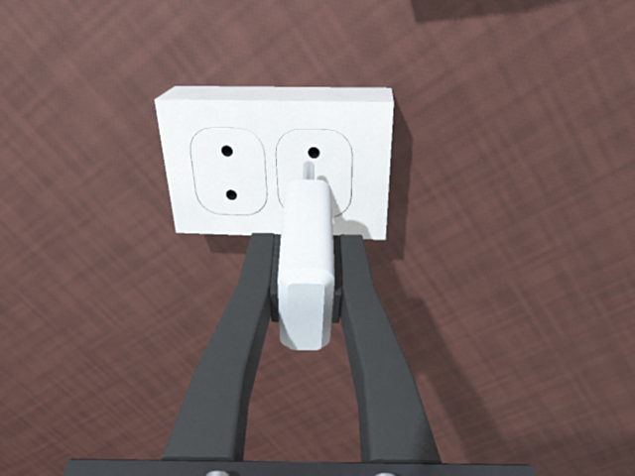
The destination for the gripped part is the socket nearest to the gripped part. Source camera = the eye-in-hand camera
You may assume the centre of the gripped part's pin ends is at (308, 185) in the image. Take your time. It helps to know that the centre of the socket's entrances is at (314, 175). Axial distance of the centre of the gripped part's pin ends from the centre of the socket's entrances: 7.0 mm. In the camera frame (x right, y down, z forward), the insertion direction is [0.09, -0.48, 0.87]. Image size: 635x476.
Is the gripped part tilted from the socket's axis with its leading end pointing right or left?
Left
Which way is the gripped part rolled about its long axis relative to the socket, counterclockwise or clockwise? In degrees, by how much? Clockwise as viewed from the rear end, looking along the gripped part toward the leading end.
Clockwise, 3°
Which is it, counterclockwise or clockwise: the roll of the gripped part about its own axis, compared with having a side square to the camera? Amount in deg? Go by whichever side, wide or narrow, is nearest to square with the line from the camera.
0°
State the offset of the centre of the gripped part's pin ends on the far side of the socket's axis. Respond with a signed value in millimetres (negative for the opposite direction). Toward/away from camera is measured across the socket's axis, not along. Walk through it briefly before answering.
Leading end at (308, 185), socket at (314, 175)
Gap along the axis ≈ 7.0 mm
Pushed straight in, it lands at (310, 178)
Its miss has a component of 3.9 px away from the camera
Scale that way ≈ 2.32 px/mm
Offset = 3.9 / 2.32 = 1.7 mm
Answer: 1.7
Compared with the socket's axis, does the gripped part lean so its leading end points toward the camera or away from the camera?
Toward
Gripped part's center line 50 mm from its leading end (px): (306, 280)
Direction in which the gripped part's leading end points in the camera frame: [0.00, -0.68, 0.73]
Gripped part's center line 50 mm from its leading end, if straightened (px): (290, 248)
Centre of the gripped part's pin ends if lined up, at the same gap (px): (312, 182)
